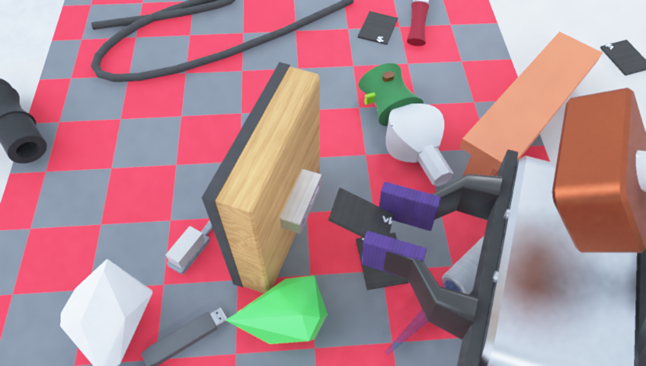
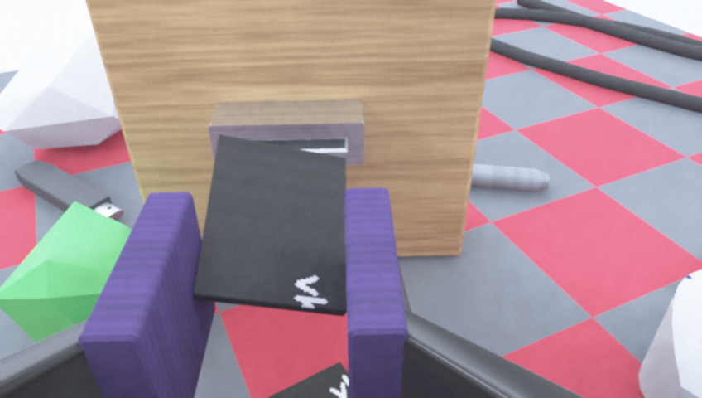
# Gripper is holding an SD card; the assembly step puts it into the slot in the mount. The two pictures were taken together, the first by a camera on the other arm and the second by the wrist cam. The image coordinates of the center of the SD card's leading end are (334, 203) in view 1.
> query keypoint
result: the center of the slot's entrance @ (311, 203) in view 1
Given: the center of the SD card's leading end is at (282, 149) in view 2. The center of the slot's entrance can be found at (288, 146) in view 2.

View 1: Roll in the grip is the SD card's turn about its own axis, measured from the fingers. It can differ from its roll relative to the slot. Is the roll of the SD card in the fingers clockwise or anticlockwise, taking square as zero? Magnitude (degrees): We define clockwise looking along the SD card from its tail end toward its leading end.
18° clockwise
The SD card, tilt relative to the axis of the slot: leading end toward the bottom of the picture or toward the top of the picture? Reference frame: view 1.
Up
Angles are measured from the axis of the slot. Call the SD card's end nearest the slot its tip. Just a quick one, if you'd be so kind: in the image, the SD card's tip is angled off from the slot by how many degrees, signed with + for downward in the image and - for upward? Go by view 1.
-9°
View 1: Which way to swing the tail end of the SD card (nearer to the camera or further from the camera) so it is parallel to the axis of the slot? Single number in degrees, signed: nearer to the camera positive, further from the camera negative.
15
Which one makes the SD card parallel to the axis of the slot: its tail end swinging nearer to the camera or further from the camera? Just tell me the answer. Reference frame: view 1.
Nearer
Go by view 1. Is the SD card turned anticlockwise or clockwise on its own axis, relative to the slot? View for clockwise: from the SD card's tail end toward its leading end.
Clockwise
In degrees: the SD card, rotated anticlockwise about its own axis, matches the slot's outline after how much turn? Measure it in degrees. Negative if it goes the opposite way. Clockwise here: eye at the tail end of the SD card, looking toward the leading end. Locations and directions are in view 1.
18
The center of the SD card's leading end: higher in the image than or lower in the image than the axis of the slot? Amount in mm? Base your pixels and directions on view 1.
3.7 mm higher
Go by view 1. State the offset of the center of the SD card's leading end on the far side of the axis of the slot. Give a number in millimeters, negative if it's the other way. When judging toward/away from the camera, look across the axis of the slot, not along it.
-5.7
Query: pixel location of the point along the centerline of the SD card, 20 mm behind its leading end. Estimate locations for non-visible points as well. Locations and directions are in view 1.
(369, 220)
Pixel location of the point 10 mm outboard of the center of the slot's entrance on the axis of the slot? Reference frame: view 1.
(329, 209)
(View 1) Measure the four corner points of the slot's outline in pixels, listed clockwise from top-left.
(319, 184), (319, 186), (302, 224), (302, 221)
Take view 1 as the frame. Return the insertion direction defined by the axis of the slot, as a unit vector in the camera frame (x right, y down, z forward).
[-0.94, -0.28, 0.17]
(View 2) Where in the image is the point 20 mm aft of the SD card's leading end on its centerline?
(276, 240)
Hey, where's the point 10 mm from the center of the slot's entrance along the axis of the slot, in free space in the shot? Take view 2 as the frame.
(284, 172)
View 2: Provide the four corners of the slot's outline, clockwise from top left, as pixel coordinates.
(230, 142), (345, 140), (345, 149), (231, 152)
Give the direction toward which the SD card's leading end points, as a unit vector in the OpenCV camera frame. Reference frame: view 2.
[-0.02, -0.81, 0.58]
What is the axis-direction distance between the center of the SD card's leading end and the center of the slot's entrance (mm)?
12.3
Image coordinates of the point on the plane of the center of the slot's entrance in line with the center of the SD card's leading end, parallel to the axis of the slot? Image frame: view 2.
(287, 117)
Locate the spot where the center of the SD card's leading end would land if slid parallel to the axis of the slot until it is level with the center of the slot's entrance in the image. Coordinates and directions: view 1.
(311, 196)
